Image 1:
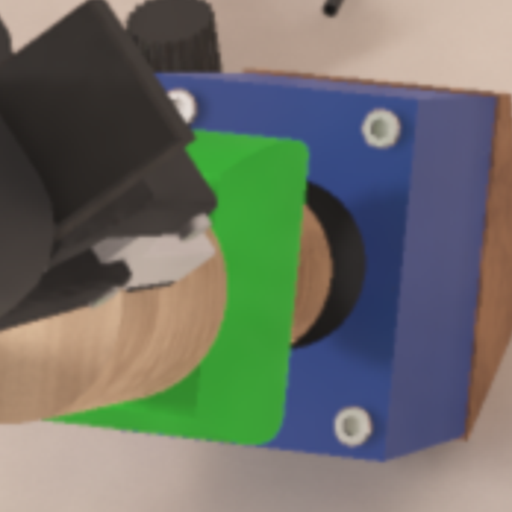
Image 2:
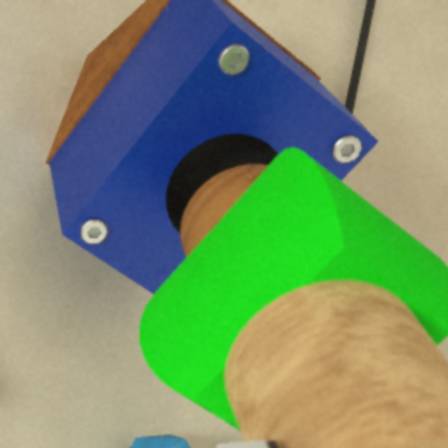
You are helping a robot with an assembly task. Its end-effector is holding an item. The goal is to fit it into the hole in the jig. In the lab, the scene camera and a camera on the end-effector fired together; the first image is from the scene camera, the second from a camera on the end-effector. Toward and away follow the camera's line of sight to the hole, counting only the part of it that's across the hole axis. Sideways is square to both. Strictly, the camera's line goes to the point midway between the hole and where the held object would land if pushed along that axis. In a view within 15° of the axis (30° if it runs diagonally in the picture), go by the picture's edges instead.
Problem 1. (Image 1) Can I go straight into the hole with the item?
Yes. It's lined up and straight, so guide it straight in.
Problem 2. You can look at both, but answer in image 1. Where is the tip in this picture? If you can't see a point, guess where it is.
(249, 267)
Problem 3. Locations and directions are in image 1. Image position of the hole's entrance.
(282, 263)
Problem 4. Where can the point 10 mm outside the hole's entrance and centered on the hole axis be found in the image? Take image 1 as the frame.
(263, 265)
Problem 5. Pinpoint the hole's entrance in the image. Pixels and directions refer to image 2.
(226, 193)
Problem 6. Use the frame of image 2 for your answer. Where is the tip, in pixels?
(242, 222)
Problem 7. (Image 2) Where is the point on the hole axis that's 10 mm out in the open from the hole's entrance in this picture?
(235, 210)
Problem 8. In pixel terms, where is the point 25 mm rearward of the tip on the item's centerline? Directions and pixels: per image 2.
(271, 274)
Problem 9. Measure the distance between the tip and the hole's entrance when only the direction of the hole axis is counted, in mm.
16.8
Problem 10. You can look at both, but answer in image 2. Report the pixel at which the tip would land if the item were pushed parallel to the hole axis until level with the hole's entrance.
(226, 193)
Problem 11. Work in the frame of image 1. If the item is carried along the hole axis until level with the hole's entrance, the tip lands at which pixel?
(282, 263)
